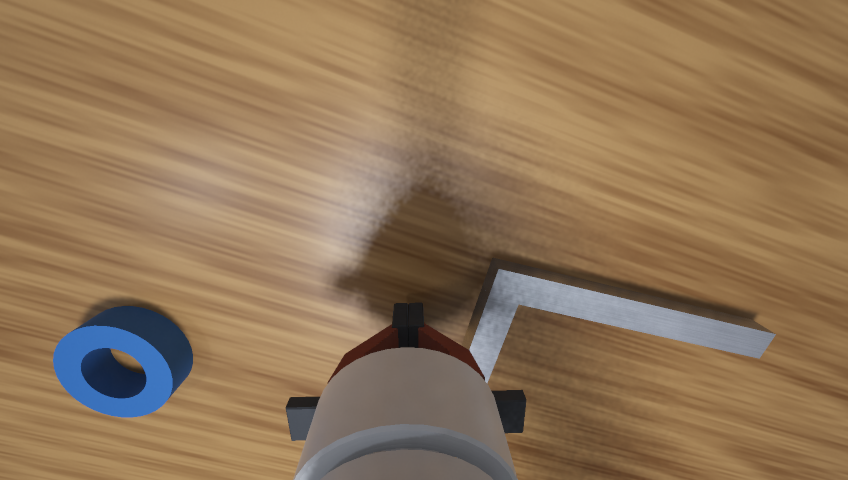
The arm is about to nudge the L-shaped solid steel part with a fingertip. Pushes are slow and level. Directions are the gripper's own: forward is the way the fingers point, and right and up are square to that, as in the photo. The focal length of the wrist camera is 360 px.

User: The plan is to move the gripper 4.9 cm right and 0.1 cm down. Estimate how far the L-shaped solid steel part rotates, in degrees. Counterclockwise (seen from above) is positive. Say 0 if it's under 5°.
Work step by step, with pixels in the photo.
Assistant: The push goes from (409, 324) to (499, 322).
In the photo, it goes mostly right.
The center of mass is at (582, 321).
The push's line passes through the center of mass.
Pushing right, through the center of mass, slides it with almost no turn.
Answer: 0
